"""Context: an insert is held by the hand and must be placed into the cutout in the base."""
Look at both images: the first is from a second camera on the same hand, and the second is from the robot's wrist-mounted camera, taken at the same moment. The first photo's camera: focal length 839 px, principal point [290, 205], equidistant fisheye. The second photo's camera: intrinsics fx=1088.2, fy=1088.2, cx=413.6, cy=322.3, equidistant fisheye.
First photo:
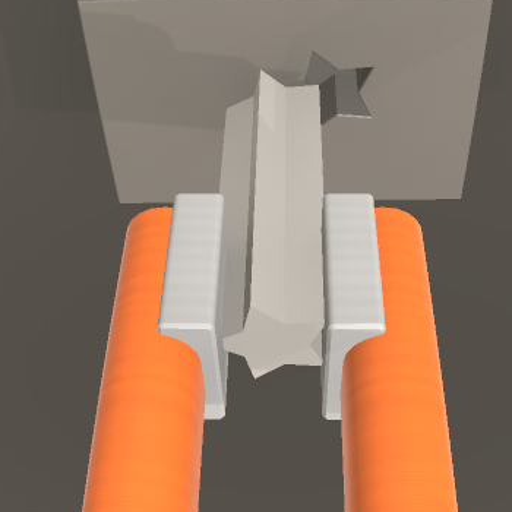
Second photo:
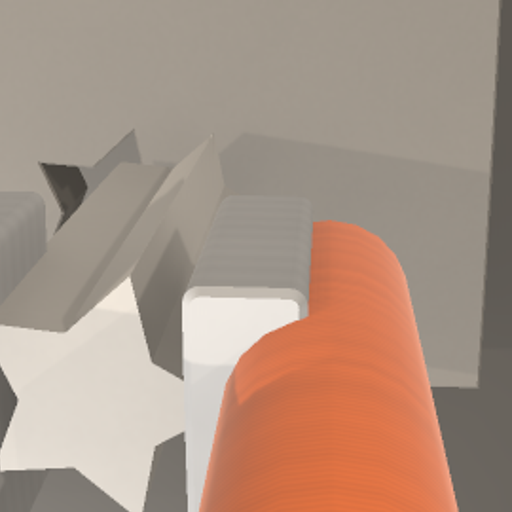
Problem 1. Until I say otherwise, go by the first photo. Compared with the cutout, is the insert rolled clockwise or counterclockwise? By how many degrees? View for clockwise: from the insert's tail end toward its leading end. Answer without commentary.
1° clockwise
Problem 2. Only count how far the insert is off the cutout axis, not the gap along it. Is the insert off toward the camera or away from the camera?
away from the camera
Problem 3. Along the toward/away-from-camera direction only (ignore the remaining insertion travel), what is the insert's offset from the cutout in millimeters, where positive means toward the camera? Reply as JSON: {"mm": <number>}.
{"mm": -0.9}
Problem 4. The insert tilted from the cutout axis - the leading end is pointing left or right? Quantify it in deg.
0°
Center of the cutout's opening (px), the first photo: [328, 93]
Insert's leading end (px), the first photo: [277, 108]
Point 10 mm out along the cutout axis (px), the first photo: [330, 127]
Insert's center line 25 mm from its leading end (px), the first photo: [275, 204]
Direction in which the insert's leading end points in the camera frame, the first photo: [0.00, -0.71, 0.70]
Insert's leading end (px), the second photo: [187, 211]
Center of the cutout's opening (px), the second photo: [109, 212]
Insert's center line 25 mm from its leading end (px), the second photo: [153, 277]
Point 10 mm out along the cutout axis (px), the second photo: [91, 235]
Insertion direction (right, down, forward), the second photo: [-0.07, -0.34, 0.94]
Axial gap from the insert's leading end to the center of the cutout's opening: 3.1 mm
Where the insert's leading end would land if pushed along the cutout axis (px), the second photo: [190, 204]
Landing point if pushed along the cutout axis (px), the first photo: [277, 98]
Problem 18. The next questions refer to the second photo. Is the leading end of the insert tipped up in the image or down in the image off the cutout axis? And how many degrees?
0°
